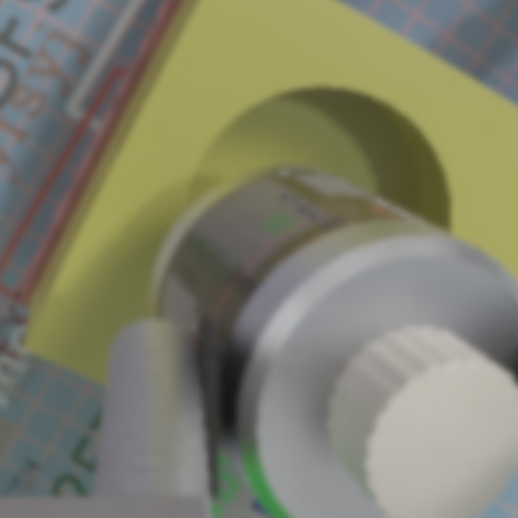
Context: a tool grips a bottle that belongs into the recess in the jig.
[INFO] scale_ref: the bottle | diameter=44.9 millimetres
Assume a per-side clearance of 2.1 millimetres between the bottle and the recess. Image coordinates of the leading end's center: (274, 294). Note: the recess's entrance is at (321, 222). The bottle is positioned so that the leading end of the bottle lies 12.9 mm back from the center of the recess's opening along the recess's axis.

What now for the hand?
Swing the bottle's back end 11° left, pivoting on its leading end. Shift the bottle 0.0101 m right and 0.0094 m toward the top of the picture. Then push it straight in.
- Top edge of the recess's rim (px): (325, 86)
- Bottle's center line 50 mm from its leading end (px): (406, 407)
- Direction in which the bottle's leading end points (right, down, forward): [-0.26, -0.36, 0.90]
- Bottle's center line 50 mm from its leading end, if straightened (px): (334, 407)
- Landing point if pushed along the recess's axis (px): (264, 273)
